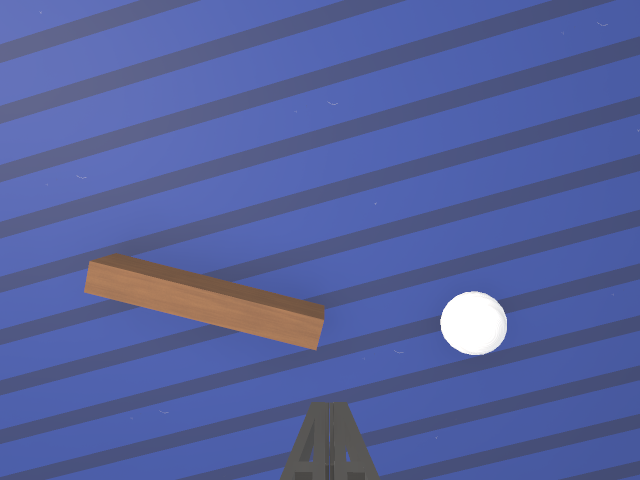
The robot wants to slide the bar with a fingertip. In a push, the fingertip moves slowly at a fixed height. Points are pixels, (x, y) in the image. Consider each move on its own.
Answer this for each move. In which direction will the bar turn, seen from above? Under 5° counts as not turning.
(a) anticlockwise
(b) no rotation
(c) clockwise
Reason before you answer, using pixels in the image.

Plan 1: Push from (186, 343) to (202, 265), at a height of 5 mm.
Center of mass: (211, 299)
Looking along the push, its line passes 11 mm left of the center of mass.
Pushing on the left turns it clockwise.
Answer: c

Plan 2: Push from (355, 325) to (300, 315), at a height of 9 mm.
Center of mass: (211, 299)
Looking along the push, its line passes 2 mm left of the center of mass.
That leaves almost no lever to turn it.
Answer: b

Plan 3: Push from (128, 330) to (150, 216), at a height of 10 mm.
Center of mass: (211, 299)
Looking along the push, its line passes 45 mm left of the center of mass.
Pushing on the left turns it clockwise.
Answer: c

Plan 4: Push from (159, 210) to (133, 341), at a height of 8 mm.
Center of mass: (211, 299)
Looking along the push, its line passes 42 mm right of the center of mass.
Pushing on the right turns it counterclockwise.
Answer: a

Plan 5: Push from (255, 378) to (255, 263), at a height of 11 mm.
Center of mass: (211, 299)
Looking along the push, its line passes 25 mm right of the center of mass.
Pushing on the right turns it counterclockwise.
Answer: a
